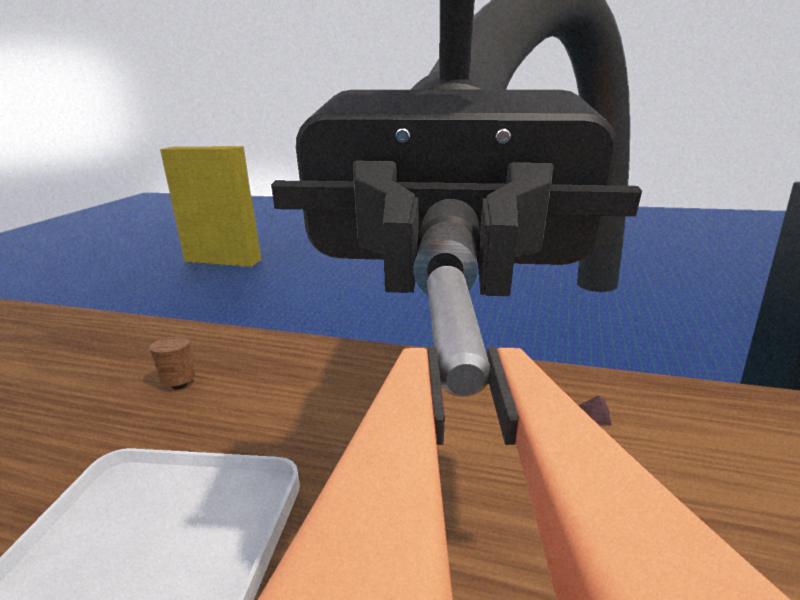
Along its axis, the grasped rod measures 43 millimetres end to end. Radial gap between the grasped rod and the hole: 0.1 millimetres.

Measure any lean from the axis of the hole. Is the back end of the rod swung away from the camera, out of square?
Yes
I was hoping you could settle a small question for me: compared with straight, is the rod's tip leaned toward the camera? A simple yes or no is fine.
Yes
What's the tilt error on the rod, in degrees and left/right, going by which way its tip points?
7° left
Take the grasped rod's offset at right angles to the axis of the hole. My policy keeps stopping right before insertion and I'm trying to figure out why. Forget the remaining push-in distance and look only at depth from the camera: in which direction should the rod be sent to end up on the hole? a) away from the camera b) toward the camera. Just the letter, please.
b
